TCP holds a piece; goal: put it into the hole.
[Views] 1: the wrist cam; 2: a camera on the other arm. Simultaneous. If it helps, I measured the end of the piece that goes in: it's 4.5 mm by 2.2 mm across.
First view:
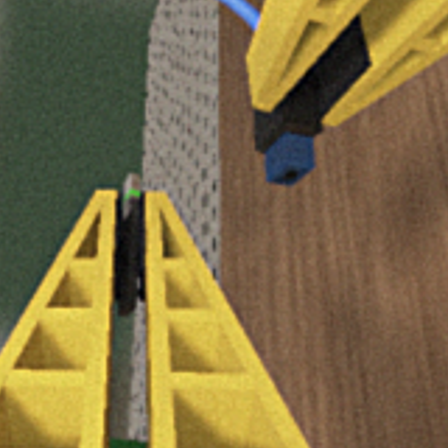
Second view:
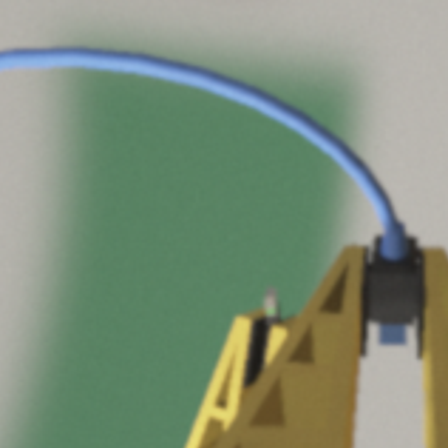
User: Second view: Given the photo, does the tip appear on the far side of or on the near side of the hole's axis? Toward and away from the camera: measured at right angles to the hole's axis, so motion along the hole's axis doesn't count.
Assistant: far side
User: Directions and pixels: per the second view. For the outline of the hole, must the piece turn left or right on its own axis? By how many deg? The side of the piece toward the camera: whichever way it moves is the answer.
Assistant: Hard to tell from this view: probably between 22 degrees left and 17 degrees right. I'd look again from closer, or from another side.
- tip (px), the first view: (133, 178)
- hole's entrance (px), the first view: (290, 176)
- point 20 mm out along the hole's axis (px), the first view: (296, 267)
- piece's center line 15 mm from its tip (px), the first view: (130, 242)
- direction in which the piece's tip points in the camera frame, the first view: [0.05, -0.92, 0.39]
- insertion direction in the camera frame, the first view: [0.04, -0.93, 0.35]
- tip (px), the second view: (270, 292)
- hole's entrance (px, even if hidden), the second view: (393, 331)
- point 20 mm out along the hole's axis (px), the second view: (392, 387)
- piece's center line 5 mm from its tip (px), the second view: (272, 307)
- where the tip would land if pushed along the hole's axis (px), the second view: (270, 291)
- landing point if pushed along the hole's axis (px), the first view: (133, 177)
